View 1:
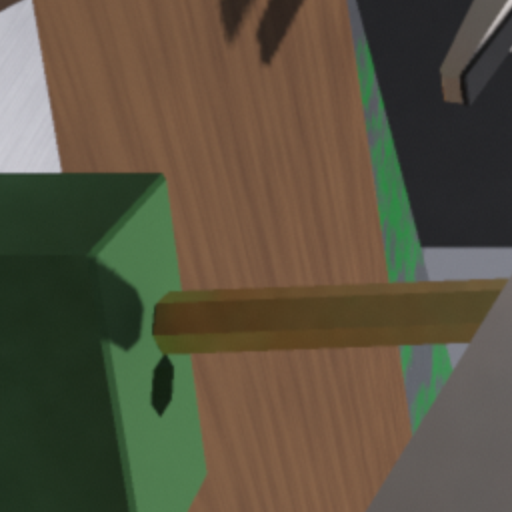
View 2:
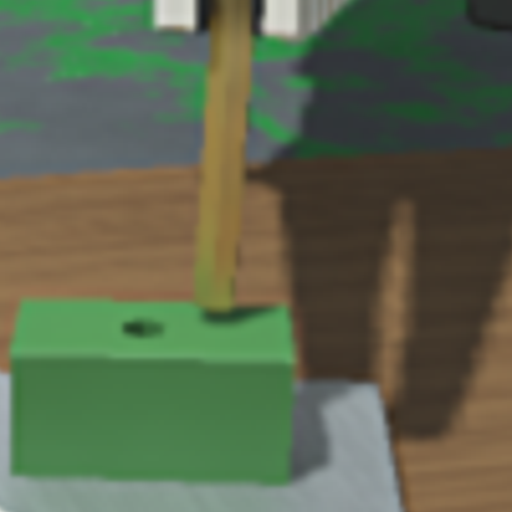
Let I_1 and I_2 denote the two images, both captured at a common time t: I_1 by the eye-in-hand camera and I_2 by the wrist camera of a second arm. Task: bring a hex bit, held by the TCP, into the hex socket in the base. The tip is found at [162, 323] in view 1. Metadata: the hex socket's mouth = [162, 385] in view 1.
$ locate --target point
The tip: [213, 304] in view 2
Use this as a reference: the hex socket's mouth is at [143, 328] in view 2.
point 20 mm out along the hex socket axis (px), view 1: [334, 385]
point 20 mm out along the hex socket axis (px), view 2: [145, 205]
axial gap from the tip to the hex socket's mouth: 2.8 mm
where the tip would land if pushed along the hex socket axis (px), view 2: [212, 320]
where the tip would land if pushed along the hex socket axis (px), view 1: [137, 323]
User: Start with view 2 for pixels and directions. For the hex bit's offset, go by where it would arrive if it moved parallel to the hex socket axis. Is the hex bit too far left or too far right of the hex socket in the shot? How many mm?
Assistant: Right, 10.6 mm
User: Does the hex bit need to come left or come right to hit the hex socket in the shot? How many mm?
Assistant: Left, 10.6 mm
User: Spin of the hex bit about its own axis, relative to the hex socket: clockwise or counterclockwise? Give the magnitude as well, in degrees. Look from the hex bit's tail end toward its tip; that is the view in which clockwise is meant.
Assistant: clockwise, 8 degrees
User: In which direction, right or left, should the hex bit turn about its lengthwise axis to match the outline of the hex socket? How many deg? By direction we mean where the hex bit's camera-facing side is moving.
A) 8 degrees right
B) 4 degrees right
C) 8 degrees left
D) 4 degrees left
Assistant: A
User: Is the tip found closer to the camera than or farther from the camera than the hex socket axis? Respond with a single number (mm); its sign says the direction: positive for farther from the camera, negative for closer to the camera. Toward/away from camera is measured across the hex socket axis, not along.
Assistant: +3.9
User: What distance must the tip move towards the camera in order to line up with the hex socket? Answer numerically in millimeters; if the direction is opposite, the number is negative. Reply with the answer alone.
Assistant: +3.9
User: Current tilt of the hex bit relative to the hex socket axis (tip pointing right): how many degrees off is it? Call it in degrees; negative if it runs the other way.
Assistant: -3
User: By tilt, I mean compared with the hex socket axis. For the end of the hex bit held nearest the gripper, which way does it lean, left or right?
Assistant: right
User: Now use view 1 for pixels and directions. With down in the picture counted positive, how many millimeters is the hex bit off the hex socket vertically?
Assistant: -6.8 mm
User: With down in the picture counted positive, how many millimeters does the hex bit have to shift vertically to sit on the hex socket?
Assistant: 6.8 mm
